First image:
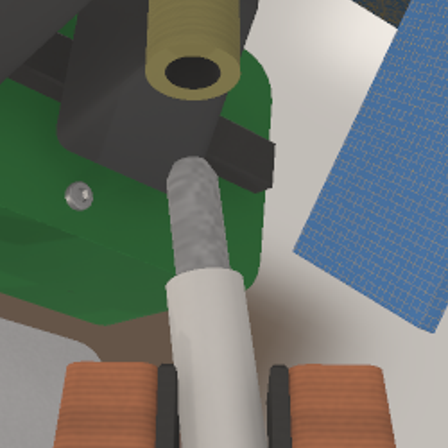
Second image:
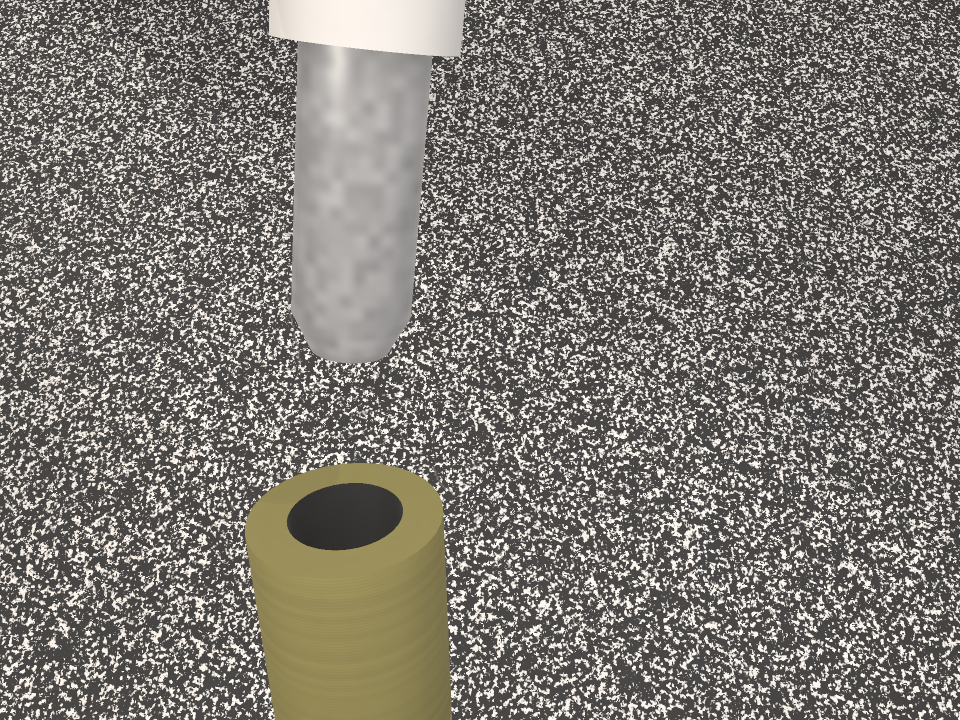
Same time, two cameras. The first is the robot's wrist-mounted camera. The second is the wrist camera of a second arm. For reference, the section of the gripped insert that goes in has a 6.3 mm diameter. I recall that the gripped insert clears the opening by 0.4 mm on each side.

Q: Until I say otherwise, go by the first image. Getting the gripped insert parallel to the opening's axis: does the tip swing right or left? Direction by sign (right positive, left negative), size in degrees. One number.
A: 7.1
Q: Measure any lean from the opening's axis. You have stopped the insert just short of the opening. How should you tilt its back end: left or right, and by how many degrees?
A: Left, 7.1°
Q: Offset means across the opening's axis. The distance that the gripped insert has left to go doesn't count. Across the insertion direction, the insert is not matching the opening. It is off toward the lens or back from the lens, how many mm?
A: Back from the lens, 3 mm.
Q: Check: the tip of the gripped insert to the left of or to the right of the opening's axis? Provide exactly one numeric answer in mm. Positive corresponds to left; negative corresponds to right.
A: 0
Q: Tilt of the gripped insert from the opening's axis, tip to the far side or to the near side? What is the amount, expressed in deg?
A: near side, 2.9°
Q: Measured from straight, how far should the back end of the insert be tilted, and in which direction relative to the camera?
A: 2.9°, toward the camera
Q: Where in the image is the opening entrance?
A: (192, 73)
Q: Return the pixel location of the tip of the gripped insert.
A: (190, 164)
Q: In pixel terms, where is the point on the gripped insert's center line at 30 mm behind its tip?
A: (220, 412)
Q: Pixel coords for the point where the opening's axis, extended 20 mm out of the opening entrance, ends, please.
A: (190, 212)
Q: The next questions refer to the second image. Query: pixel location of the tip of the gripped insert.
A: (349, 348)
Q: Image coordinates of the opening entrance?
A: (345, 514)
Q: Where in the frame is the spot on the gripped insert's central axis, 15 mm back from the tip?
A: (365, 53)
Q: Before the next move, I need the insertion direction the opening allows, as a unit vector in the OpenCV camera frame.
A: [0.02, 0.91, 0.42]
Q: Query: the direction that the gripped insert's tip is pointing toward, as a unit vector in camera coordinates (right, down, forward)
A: [-0.11, 0.92, 0.37]
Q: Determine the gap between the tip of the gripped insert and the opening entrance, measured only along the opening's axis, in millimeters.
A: 12 mm
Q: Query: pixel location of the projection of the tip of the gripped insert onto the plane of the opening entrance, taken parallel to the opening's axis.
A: (366, 533)
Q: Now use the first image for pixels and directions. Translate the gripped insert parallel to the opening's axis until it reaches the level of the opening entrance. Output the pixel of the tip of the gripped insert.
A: (191, 84)
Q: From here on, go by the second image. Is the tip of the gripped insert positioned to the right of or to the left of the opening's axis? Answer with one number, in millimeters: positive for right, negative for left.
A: 1
